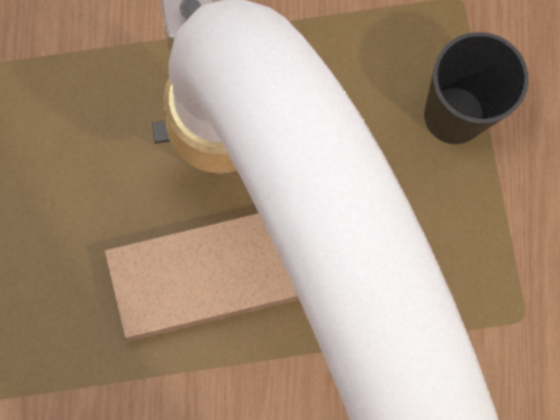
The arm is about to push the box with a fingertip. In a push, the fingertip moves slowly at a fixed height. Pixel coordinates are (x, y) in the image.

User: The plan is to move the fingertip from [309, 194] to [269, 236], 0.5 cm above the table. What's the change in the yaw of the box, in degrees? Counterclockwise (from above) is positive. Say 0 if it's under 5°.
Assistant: 0
